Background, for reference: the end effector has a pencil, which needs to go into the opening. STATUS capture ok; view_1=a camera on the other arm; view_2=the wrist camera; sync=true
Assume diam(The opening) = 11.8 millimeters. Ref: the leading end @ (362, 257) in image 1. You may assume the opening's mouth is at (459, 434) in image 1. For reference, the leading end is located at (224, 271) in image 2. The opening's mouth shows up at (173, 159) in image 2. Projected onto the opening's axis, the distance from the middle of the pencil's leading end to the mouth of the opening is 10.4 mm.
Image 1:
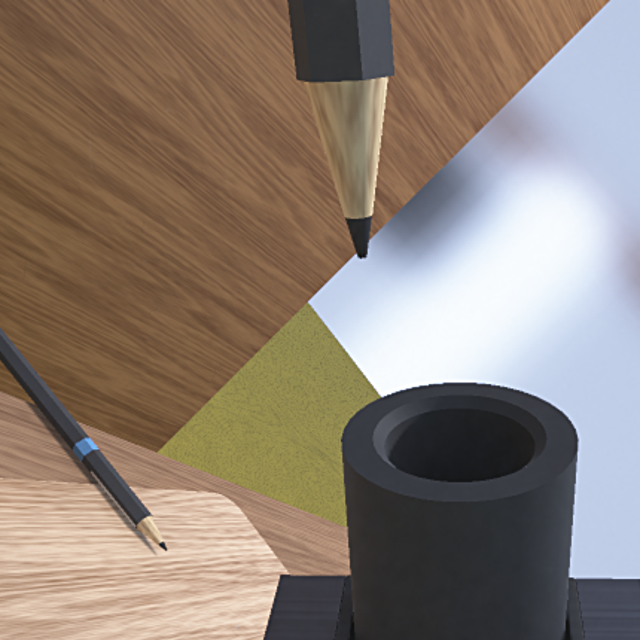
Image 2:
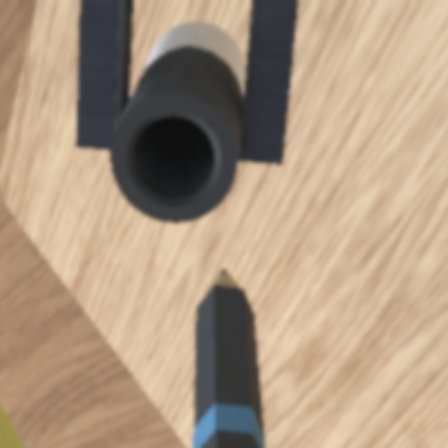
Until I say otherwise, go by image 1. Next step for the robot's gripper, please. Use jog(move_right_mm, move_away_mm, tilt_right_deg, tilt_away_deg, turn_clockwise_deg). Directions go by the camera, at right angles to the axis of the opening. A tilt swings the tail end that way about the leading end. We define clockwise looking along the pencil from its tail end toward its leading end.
jog(7.5, -12.9, 2, -2, 0)
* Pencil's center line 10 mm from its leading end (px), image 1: (351, 137)
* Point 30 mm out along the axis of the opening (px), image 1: (459, 18)
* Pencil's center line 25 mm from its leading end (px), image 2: (226, 342)
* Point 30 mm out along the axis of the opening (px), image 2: (158, 218)
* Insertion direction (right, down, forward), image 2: [0.04, -0.51, 0.86]
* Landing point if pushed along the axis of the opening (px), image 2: (226, 249)
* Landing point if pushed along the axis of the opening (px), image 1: (368, 366)

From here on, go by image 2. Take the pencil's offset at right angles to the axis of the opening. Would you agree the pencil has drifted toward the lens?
No

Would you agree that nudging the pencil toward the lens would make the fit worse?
No
